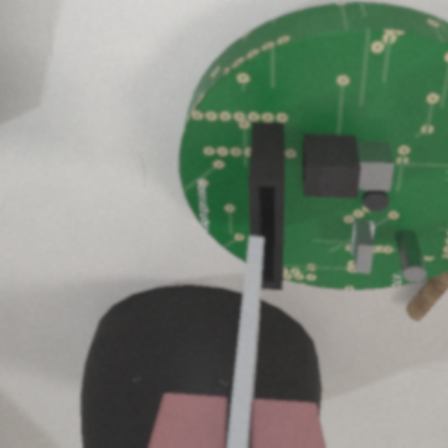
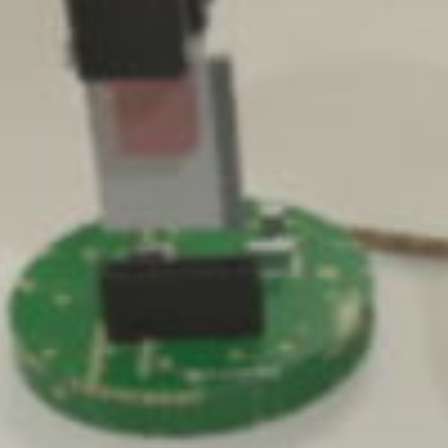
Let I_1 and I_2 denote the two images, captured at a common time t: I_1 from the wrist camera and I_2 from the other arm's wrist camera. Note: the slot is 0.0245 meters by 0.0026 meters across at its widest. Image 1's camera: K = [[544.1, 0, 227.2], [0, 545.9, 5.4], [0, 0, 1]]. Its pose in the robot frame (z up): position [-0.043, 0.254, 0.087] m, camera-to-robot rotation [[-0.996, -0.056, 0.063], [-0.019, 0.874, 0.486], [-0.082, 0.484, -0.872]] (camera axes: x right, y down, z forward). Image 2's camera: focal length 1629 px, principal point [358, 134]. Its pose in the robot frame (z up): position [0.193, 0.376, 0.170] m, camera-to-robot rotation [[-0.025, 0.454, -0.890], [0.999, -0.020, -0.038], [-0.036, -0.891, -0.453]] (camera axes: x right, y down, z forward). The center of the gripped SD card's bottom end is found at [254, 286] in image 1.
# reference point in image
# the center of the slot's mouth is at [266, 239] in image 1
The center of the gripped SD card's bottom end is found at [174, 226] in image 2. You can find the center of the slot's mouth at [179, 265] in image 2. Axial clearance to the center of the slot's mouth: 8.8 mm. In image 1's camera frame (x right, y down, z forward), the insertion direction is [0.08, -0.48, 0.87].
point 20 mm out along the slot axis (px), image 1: [264, 362]
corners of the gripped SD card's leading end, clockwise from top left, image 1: [249, 235], [263, 236], [258, 332], [245, 330]
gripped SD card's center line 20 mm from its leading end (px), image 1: [241, 435]
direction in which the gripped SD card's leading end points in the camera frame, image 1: [0.12, -0.48, 0.87]
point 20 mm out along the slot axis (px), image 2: [169, 162]
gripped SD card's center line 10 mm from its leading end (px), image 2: [169, 175]
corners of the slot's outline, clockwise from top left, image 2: [109, 264], [250, 258], [250, 265], [107, 272]
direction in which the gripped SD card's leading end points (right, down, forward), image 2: [0.03, 0.87, 0.49]
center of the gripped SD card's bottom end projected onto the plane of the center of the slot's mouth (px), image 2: [179, 270]
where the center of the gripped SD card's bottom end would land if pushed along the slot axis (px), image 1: [256, 238]

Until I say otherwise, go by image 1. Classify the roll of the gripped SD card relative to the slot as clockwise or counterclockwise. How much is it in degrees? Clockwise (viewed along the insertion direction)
clockwise, 2°

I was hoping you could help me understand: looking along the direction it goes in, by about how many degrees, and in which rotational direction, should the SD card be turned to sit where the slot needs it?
2° counterclockwise

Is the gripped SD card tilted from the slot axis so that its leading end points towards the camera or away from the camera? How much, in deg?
0°

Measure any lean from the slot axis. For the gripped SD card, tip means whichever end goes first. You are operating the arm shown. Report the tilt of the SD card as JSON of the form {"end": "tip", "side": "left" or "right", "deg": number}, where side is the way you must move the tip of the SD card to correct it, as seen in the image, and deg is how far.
{"end": "tip", "side": "left", "deg": 2}
